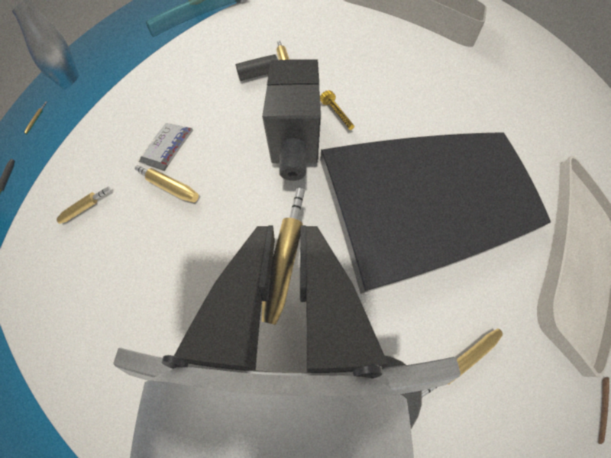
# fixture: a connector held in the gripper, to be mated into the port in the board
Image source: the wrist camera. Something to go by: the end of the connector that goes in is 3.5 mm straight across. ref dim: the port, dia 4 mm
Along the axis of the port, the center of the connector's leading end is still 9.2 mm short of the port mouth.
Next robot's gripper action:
Tilt the connector's tail end 11.8° right, pivoting on its leading end. Shift the connector 3.4 mm left and 3.5 mm to the far side. Then slide it straight in.
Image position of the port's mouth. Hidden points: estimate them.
[292, 174]
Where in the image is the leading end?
[300, 189]
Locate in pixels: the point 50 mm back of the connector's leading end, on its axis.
[269, 320]
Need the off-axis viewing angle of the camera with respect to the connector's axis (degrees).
61.2°
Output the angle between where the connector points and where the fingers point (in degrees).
29.5°
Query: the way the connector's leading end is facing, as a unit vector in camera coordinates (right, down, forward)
[0.20, -0.92, 0.35]
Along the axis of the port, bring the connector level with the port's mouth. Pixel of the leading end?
[301, 169]
